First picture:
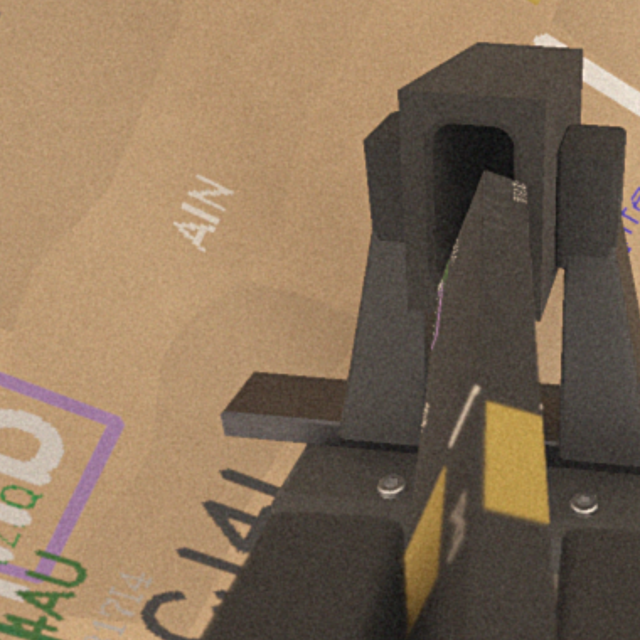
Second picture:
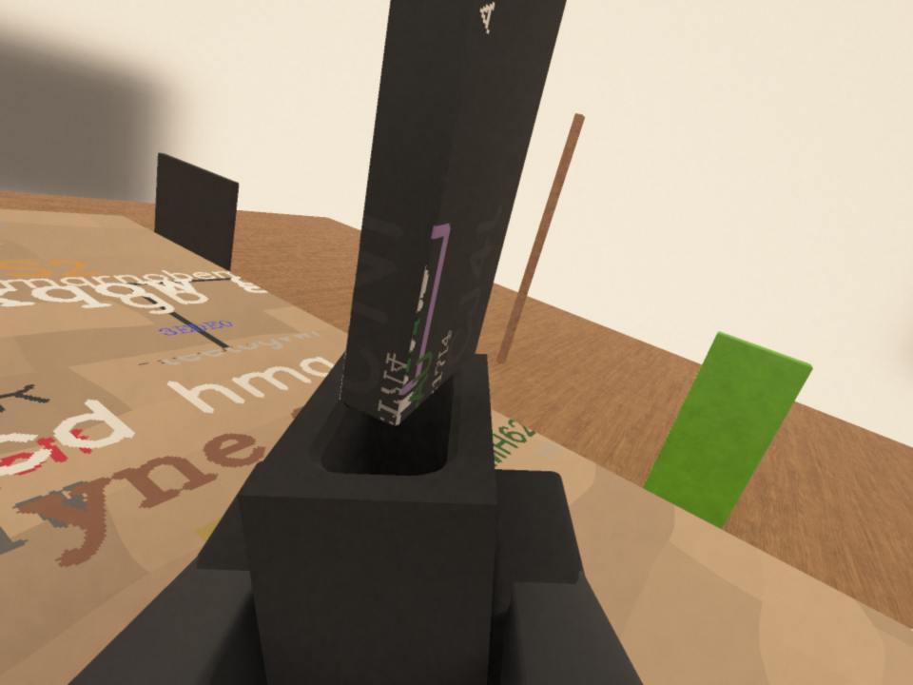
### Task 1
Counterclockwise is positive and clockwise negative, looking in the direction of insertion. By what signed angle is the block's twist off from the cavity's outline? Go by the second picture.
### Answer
-21°
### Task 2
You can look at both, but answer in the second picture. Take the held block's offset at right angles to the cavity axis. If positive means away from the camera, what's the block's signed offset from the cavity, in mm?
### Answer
-2.1 mm
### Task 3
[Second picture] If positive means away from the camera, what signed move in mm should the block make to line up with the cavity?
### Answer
+2.1 mm
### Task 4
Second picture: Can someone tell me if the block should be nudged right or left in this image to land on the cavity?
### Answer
It should be nudged left.
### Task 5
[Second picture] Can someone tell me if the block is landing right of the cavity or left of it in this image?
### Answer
It's landing right of it.
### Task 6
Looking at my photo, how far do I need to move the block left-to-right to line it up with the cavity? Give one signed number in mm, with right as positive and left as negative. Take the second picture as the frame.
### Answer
-1.8 mm
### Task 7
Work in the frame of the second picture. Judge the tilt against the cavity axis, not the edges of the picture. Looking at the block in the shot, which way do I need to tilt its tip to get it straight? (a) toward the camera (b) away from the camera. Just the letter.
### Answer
a
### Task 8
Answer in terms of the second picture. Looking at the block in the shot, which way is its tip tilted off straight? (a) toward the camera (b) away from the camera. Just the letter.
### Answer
b
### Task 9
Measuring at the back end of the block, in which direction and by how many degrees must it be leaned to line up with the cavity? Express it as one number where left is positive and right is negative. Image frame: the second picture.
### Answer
+10°
